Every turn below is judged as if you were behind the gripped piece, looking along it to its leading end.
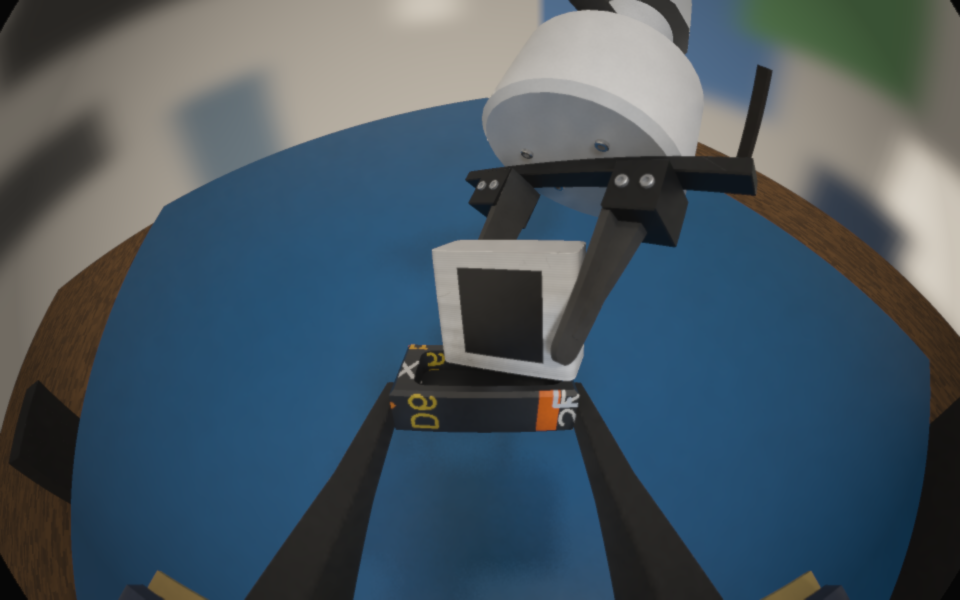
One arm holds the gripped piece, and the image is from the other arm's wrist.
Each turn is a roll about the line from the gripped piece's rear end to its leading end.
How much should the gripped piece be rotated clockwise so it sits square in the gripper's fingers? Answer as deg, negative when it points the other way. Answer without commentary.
29
